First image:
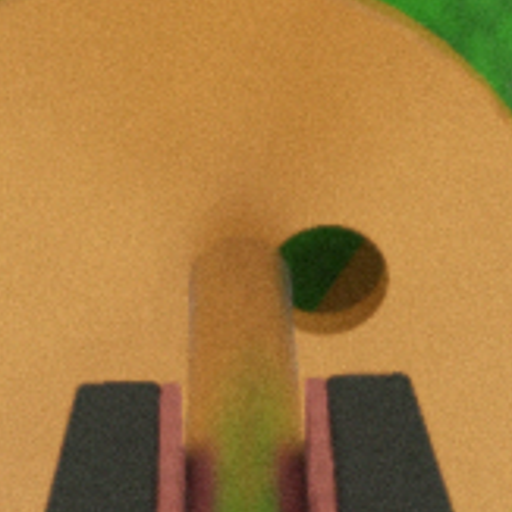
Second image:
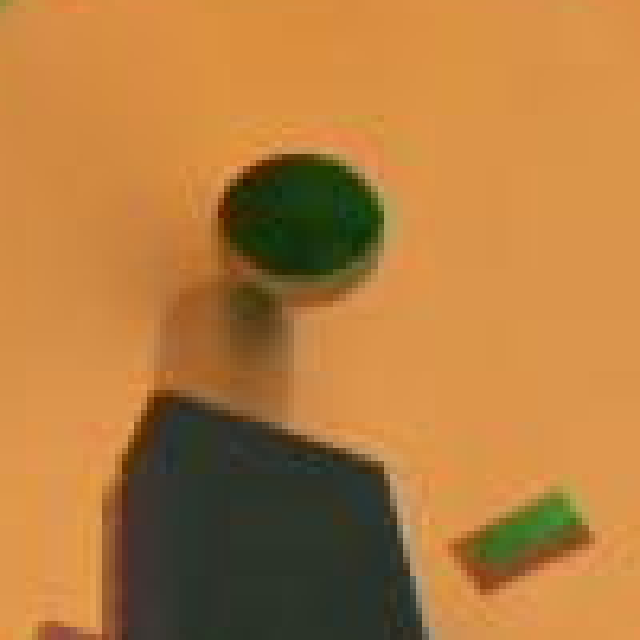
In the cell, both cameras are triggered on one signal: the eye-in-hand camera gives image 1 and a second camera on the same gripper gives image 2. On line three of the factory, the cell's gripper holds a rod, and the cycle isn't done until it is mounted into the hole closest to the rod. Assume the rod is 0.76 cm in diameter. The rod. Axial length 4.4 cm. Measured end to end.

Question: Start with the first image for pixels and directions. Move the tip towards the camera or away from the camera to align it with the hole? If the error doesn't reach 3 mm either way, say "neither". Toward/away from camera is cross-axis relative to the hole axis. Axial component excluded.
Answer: neither
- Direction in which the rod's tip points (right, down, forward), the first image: [0.00, -0.58, 0.81]
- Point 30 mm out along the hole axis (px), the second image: (273, 550)
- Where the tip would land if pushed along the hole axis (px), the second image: (229, 321)
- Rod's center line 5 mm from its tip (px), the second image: (221, 386)
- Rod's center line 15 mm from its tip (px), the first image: (242, 384)
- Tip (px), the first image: (239, 282)
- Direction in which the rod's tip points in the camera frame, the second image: [0.09, -0.63, 0.77]
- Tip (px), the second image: (227, 339)
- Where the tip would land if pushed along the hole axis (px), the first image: (239, 269)
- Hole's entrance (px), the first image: (326, 281)
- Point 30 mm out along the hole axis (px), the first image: (353, 504)
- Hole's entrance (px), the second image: (298, 233)
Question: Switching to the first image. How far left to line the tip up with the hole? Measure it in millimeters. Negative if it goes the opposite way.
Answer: -6.5
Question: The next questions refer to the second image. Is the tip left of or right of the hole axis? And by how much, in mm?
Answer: 3.3 mm left
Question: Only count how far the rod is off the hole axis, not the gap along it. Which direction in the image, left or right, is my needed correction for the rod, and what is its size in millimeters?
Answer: Right, 3.3 mm
